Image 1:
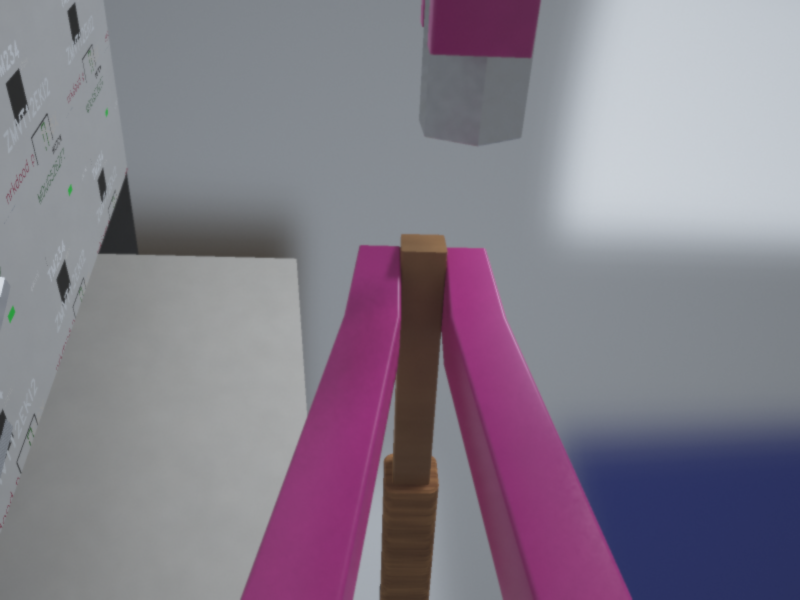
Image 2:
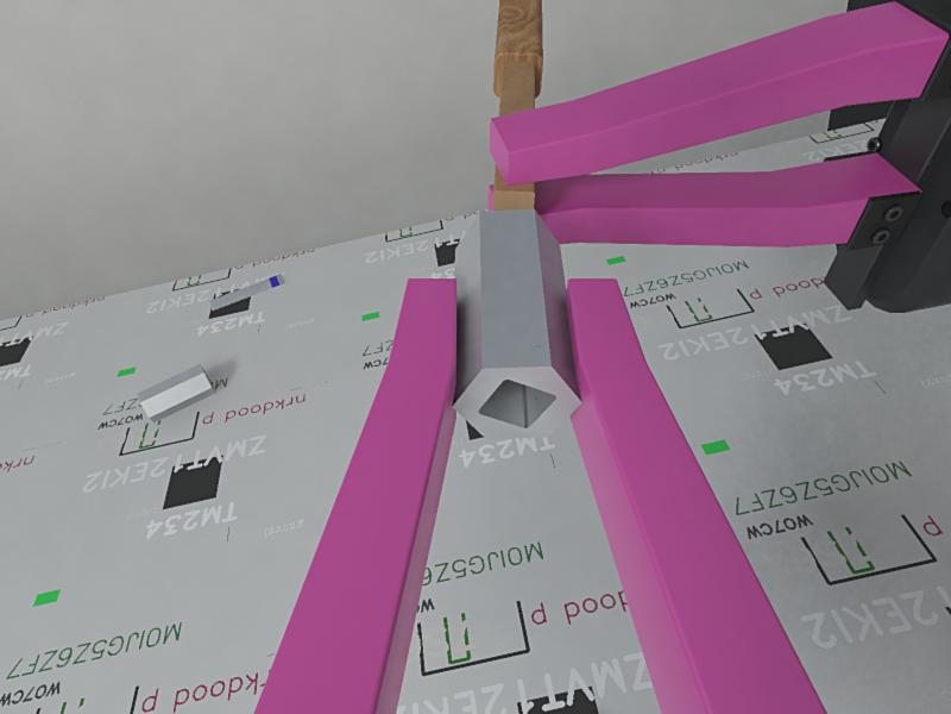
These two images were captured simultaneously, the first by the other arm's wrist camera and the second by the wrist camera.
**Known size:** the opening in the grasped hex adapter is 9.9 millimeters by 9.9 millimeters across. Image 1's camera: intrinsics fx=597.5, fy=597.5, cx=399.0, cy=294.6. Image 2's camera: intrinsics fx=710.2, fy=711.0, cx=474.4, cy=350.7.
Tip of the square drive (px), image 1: (423,242)
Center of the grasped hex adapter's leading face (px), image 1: (468,129)
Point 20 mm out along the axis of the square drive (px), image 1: (428,148)
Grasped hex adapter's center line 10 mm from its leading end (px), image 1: (473,76)
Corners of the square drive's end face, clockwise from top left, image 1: (400,233), (444,234), (447,252), (401,251)
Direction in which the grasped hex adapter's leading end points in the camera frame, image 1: [-0.04, 0.85, 0.52]
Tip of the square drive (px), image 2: (513,208)
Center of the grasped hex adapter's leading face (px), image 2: (507,246)
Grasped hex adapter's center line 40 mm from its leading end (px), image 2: (516,400)
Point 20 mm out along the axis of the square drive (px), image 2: (511,264)
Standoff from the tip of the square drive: 24 mm
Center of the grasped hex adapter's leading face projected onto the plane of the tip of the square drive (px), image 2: (510,180)
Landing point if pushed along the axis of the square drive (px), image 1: (458,241)
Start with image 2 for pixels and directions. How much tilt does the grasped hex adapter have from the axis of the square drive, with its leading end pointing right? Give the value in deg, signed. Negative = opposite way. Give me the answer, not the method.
-4
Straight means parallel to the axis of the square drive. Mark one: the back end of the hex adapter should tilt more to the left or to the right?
left
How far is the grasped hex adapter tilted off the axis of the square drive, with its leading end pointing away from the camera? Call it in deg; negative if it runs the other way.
0
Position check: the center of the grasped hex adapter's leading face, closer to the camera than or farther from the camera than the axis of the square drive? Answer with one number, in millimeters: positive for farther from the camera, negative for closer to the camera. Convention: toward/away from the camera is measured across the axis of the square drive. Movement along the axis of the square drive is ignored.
-8
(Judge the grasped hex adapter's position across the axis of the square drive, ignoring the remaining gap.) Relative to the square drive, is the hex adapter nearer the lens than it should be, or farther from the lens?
Nearer
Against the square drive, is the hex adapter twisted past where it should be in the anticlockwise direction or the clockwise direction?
clockwise
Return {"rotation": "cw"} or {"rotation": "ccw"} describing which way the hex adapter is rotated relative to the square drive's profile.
{"rotation": "cw"}
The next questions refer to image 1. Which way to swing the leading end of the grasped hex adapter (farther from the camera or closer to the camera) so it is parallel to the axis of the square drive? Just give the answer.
Closer
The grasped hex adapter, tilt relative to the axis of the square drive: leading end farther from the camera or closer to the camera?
Farther
